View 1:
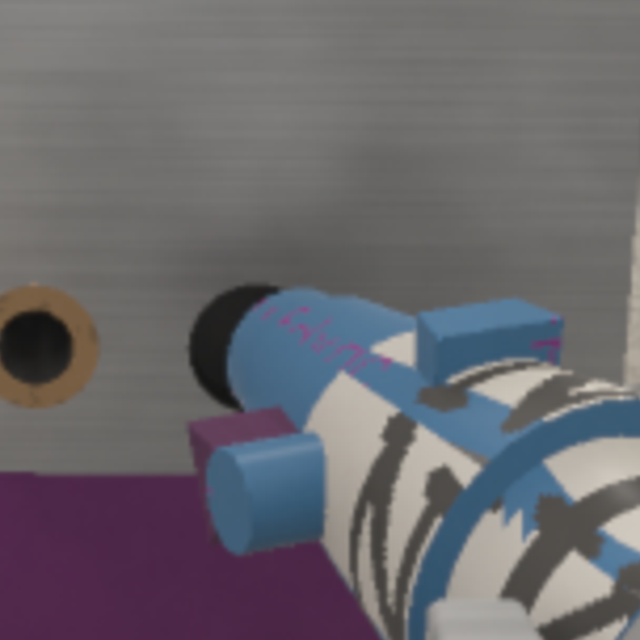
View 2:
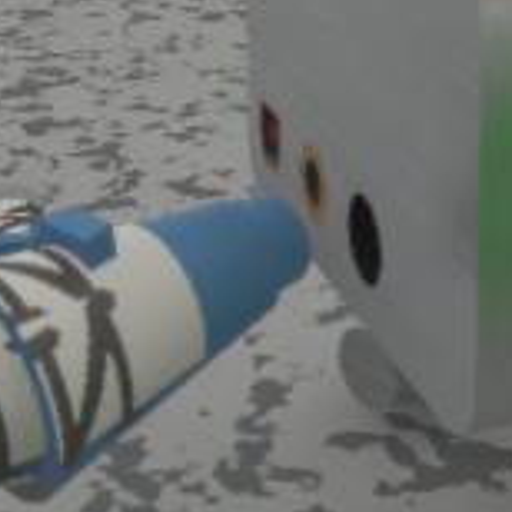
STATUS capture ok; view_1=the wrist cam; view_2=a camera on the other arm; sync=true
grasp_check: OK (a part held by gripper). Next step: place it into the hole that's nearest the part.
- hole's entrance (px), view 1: (255, 349)
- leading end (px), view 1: (288, 352)
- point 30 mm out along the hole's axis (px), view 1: (277, 462)
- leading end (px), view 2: (281, 235)
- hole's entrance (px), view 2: (364, 239)
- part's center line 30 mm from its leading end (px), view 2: (72, 344)
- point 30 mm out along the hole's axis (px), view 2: (124, 273)
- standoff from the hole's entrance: 11.4 mm
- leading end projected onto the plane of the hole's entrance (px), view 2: (370, 223)
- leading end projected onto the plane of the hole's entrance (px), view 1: (279, 316)

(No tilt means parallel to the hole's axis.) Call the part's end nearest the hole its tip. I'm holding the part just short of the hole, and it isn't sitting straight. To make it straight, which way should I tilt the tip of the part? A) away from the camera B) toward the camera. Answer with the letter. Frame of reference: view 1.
A

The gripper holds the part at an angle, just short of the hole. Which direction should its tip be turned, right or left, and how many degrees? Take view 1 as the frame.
Right, 20.9 degrees

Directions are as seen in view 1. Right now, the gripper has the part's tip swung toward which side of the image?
Left

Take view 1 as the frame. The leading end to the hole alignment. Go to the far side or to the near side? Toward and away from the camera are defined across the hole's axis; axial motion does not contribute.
far side

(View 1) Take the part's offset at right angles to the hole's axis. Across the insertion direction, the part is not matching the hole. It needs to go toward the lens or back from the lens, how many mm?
Back from the lens, 2.4 mm.

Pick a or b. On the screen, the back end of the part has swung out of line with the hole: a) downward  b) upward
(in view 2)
a
